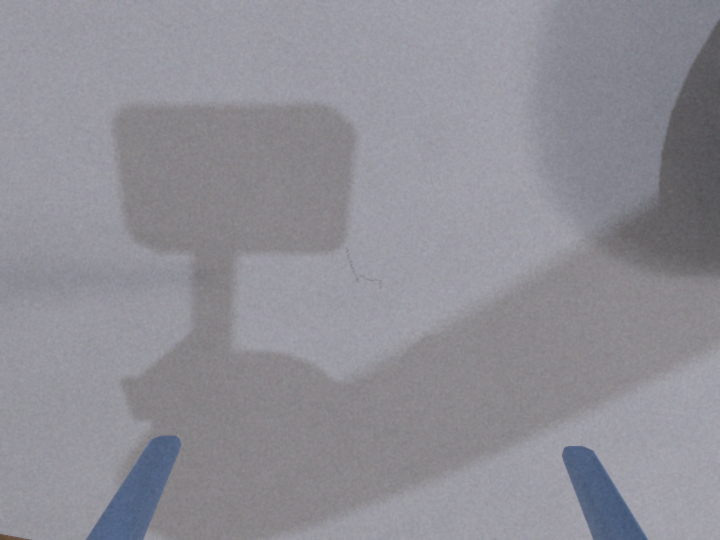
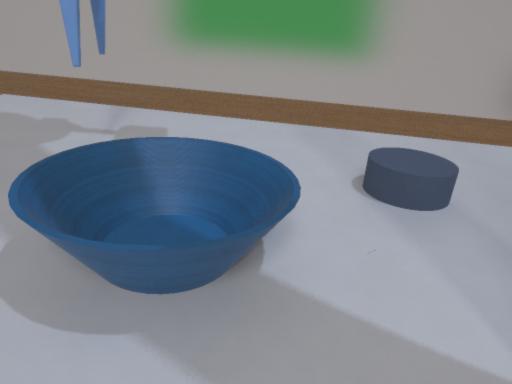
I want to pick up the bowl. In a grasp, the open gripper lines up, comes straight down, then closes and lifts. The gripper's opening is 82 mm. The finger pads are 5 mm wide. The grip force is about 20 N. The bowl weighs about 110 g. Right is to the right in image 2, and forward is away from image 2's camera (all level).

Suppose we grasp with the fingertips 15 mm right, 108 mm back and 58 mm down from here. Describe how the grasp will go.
A finger hits the bowl on the way in.

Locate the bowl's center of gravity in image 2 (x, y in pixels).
(166, 220)
